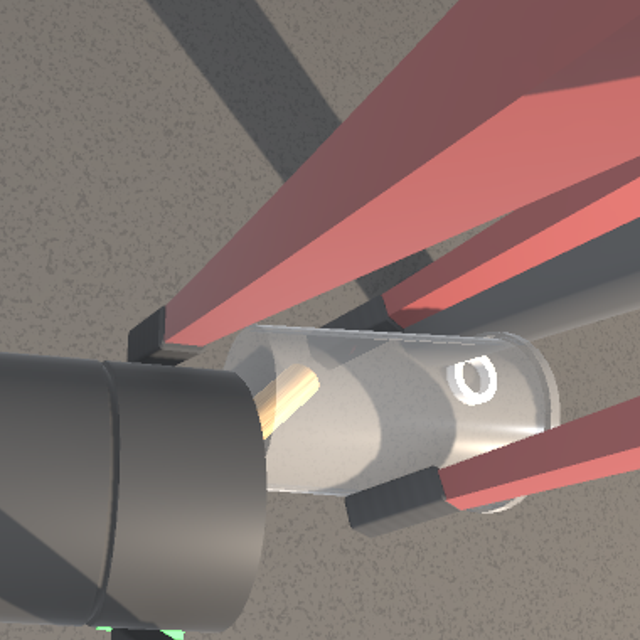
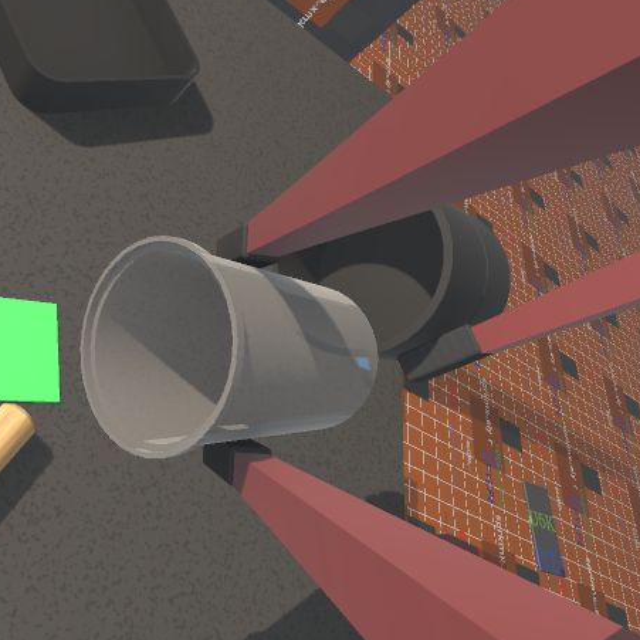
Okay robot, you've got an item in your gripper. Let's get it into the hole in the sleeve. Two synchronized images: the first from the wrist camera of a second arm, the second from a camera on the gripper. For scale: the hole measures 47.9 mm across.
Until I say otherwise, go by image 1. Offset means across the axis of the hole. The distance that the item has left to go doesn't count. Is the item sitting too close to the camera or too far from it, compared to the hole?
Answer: Too far

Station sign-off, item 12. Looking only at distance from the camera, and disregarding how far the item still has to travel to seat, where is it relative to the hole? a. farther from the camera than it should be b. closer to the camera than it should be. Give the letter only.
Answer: a

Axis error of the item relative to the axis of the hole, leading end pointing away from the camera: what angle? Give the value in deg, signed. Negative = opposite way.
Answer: 1

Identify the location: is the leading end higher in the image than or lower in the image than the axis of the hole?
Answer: higher
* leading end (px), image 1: (243, 406)
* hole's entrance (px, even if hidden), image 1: (213, 499)
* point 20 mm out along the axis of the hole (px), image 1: (308, 505)
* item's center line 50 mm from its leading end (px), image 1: (448, 420)
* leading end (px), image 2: (307, 356)
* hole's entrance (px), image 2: (351, 262)
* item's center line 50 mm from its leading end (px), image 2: (180, 347)
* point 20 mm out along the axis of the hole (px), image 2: (313, 250)
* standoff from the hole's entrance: 0.0116 m
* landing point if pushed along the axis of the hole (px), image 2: (330, 358)
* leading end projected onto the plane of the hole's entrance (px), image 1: (194, 403)
